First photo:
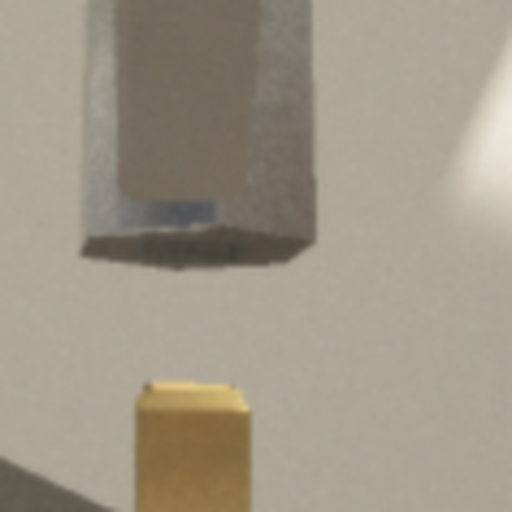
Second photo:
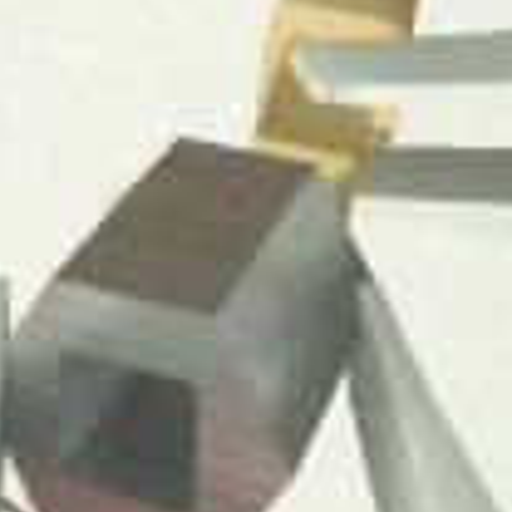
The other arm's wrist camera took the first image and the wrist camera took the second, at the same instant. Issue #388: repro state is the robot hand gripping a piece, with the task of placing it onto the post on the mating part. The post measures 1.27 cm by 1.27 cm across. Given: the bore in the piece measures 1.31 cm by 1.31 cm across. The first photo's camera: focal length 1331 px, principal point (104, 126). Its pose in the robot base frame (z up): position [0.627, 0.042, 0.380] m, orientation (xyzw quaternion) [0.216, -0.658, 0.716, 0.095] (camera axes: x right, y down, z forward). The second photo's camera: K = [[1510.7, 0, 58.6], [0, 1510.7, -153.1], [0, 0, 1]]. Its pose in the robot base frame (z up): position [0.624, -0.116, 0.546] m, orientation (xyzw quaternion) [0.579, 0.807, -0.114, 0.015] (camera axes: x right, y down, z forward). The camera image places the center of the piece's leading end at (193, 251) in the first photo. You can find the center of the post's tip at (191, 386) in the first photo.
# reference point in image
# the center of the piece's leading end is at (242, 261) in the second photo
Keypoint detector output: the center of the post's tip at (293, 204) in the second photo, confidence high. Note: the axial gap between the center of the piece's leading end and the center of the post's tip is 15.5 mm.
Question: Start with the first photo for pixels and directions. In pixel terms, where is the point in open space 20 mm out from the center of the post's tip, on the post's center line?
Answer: (192, 211)
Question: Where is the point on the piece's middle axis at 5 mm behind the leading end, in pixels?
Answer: (193, 209)
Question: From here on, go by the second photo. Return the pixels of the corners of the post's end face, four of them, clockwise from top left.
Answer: (254, 153), (345, 173), (332, 254), (243, 233)
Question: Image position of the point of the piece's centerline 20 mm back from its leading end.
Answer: (176, 357)
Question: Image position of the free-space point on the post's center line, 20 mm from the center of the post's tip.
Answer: (266, 293)
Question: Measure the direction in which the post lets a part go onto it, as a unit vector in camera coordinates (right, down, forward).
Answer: [0.28, -0.25, 0.93]
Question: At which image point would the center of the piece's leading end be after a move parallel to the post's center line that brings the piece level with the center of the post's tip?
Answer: (264, 194)
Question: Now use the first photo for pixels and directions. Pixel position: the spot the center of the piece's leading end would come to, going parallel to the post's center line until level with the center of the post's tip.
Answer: (192, 384)
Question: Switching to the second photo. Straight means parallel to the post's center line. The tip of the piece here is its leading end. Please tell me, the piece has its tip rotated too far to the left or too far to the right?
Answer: Too far to the right.
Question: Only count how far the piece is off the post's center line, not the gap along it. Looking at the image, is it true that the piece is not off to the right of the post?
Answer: Yes
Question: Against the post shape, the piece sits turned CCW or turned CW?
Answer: CCW
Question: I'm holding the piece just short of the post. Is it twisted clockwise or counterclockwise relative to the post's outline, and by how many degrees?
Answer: Counterclockwise, 5.1 degrees.
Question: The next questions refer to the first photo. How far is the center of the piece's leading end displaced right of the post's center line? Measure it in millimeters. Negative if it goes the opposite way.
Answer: +0.2
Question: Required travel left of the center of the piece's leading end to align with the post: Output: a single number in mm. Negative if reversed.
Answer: +0.2
